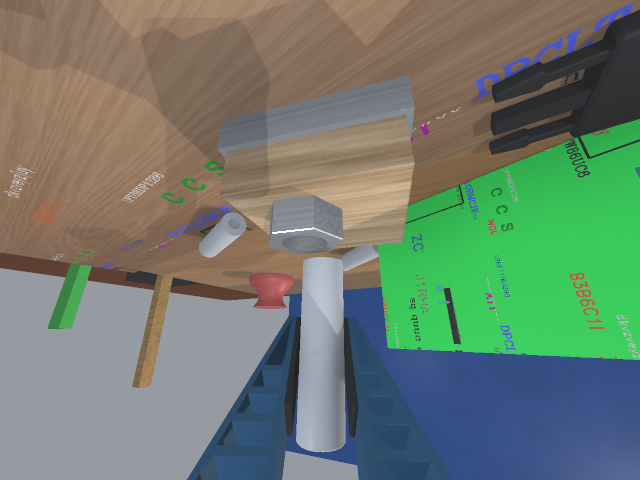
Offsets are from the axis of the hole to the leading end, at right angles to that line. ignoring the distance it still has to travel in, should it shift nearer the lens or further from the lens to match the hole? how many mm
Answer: nearer the lens, 13 mm
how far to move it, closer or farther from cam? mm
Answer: closer, 13 mm
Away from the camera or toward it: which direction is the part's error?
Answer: Away from the camera.
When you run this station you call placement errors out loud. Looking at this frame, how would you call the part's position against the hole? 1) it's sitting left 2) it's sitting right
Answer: 2
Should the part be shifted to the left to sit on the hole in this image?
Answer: Yes
